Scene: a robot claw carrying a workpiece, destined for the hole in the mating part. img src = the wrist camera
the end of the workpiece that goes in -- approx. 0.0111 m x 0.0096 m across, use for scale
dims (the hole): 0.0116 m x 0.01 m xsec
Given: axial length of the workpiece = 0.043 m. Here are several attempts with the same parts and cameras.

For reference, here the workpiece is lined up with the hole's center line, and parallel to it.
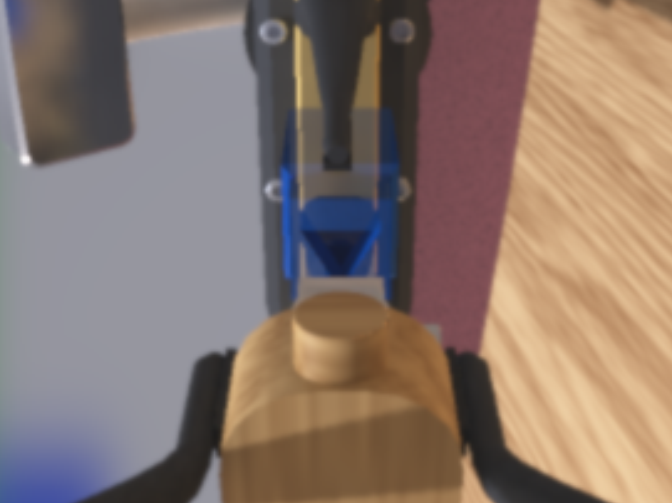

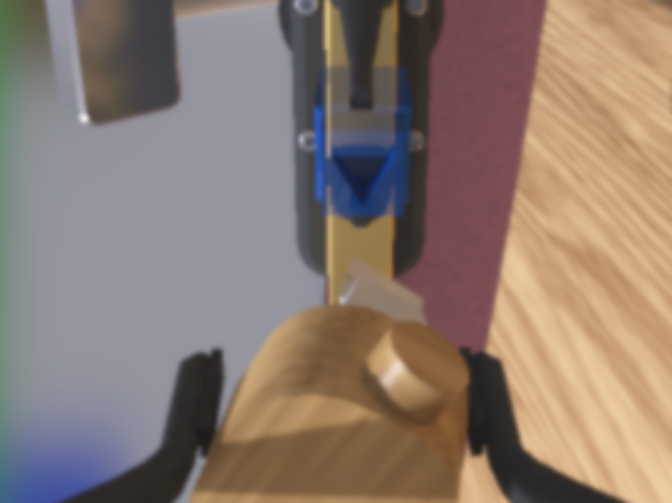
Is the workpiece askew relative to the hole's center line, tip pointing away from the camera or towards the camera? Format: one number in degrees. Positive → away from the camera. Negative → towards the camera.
-2
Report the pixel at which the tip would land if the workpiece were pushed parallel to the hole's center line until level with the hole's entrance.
[372, 154]

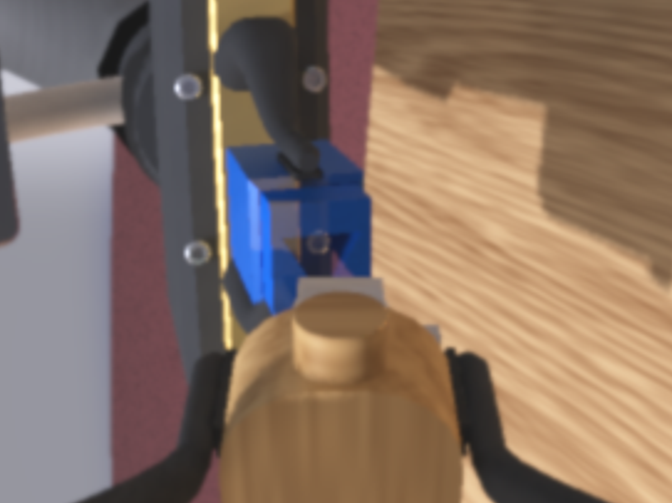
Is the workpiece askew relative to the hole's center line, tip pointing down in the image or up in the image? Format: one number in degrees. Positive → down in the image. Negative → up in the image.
-10
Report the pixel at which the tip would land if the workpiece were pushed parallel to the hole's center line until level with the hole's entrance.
[323, 272]

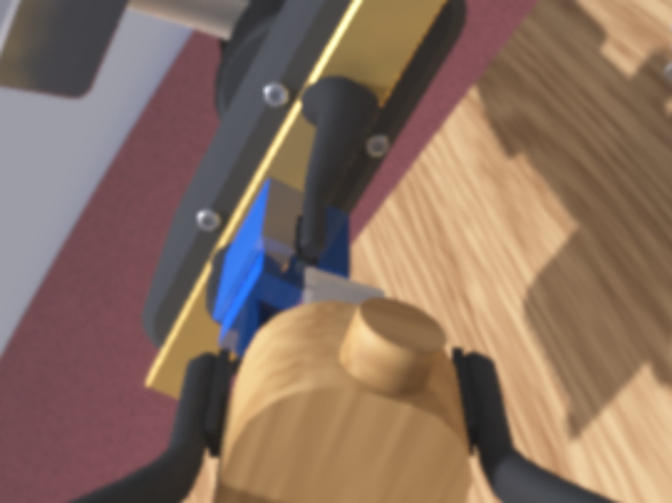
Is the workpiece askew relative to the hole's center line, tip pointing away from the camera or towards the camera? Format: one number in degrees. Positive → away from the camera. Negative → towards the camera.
0
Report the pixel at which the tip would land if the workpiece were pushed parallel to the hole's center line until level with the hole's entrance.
[338, 207]

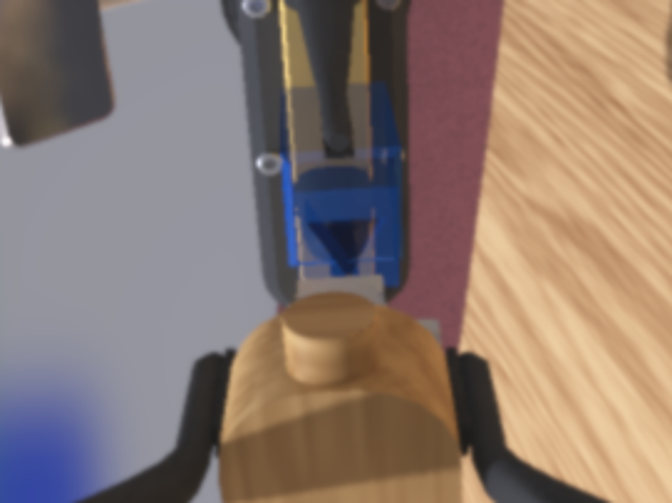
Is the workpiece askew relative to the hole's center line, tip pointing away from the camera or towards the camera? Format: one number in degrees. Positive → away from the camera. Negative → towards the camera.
4
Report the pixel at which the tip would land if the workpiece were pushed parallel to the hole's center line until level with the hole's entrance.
[337, 250]
